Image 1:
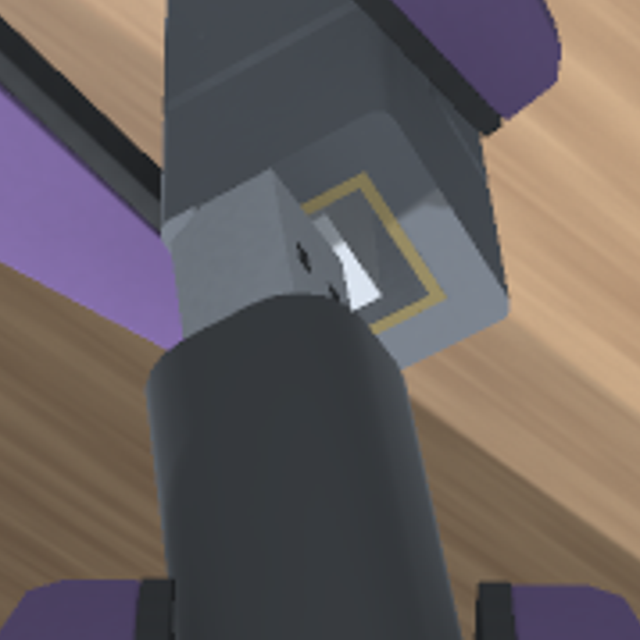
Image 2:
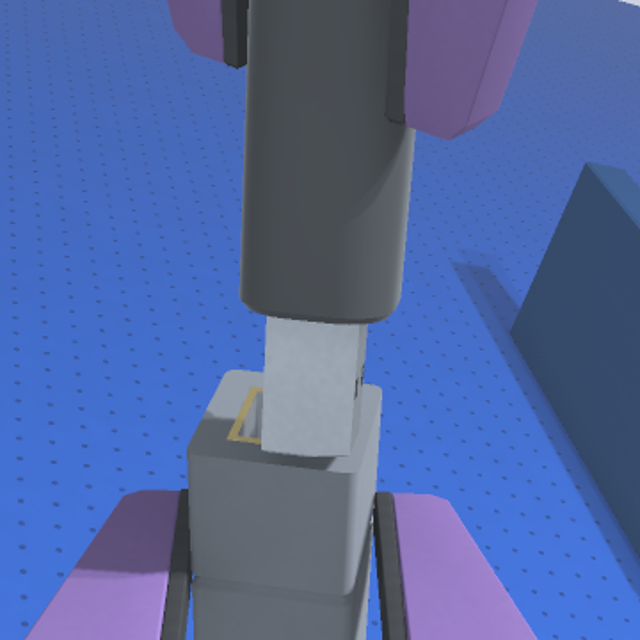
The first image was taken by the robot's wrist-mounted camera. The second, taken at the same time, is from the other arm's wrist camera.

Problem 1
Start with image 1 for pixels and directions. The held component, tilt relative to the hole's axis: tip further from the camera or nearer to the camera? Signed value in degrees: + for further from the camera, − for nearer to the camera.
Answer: -9
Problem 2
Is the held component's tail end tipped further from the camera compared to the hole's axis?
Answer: yes
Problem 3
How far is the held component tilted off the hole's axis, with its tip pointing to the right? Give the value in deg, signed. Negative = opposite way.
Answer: -5
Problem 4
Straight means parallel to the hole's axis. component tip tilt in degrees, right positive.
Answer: -5
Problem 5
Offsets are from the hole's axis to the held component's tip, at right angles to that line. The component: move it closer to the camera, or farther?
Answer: Farther
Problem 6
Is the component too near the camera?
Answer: Yes
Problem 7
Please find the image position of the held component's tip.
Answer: [250, 241]
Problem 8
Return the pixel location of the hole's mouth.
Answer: [338, 271]
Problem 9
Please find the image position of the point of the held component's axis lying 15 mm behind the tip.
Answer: [282, 424]
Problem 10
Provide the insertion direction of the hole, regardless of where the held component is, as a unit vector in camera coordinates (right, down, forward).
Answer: [-0.05, -0.64, 0.76]
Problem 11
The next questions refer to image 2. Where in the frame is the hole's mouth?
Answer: [288, 418]
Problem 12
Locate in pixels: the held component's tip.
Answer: [312, 440]
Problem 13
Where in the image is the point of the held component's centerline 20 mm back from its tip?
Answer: [326, 203]
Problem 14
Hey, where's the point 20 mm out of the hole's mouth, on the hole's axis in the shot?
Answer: [292, 201]
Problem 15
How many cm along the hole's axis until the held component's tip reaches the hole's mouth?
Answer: 0.1 cm
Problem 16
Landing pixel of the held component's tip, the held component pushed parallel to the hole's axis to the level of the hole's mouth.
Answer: [312, 448]
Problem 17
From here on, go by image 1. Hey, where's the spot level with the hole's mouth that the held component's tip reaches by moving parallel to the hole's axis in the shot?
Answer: [250, 234]
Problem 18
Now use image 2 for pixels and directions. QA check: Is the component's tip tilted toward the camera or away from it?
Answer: The tip is tilted 10° toward the camera.
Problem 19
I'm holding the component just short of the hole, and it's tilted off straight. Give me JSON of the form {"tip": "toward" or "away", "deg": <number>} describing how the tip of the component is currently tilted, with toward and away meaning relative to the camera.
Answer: {"tip": "toward", "deg": 10}
